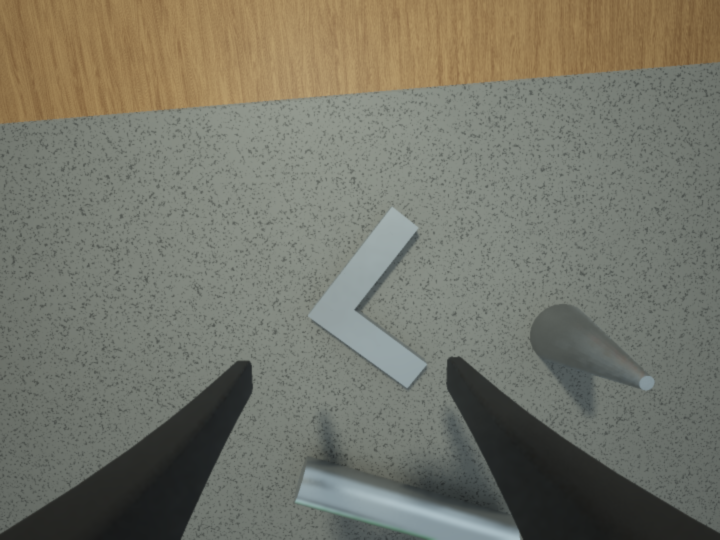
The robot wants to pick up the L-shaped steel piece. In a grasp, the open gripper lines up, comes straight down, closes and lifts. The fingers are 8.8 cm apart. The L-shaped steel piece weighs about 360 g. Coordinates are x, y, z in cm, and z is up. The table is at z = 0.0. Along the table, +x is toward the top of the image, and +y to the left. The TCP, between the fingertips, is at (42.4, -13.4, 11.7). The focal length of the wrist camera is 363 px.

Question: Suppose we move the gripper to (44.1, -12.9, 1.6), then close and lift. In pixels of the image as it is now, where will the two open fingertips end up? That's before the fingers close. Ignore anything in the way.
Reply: (281, 291) and (403, 289)

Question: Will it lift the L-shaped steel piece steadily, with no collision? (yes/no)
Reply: no
